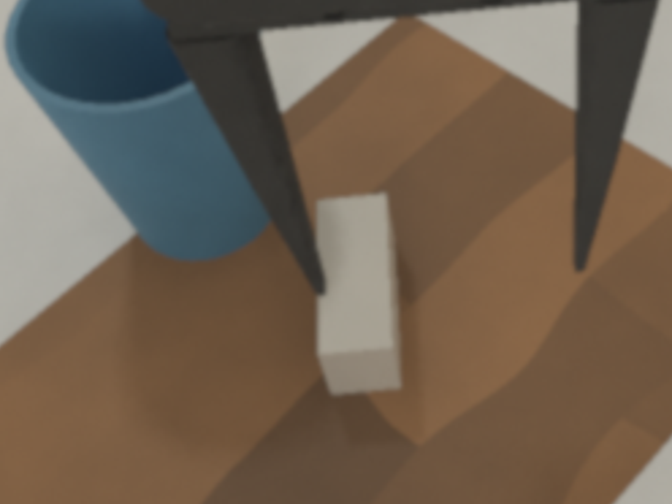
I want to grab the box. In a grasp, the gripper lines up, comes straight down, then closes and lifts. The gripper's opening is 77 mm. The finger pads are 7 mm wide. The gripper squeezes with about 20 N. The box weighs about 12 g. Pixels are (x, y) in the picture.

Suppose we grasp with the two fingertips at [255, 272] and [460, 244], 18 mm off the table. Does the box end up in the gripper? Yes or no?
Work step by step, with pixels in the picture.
Way in: clear.
The fingers overlap it by 11 mm from their tips.
Width at the pads: 25 mm
Once gripped, the pads press on it head-on.
Weight: about 12 g
Center of mass: [358, 292], 13 mm horizontally from the middle of where it's gripped
The pads can hold that.
Answer: Yes
